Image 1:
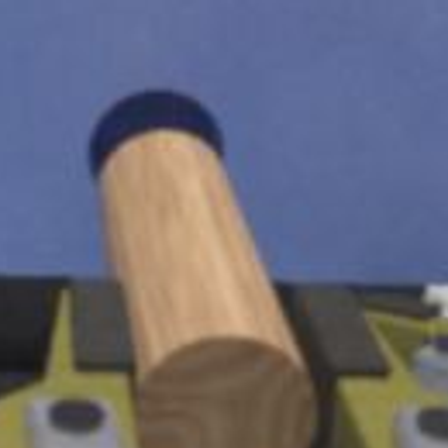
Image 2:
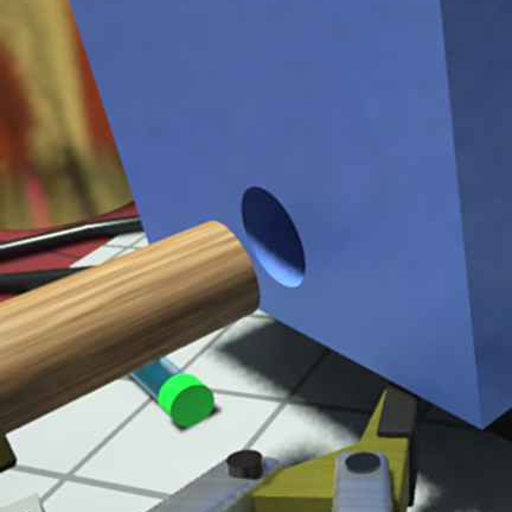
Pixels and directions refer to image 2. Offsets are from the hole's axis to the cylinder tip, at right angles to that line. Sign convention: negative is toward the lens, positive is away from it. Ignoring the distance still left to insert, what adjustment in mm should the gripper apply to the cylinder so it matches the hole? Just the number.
-0.7
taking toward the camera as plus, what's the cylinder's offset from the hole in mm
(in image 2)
-0.7 mm
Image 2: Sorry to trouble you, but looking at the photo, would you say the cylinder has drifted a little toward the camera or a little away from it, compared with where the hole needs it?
away
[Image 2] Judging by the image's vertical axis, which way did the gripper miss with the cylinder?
Down
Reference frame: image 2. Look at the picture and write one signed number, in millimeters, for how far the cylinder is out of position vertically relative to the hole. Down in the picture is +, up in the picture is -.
+1.8 mm
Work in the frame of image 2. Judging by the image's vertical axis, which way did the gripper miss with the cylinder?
Down
